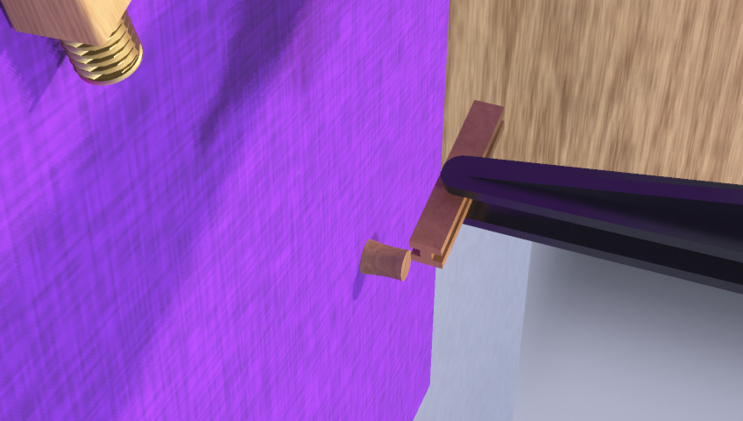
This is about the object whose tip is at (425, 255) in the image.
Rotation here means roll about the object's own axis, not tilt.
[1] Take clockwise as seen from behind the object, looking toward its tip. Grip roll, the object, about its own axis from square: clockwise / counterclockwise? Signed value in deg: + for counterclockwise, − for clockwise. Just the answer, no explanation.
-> 8
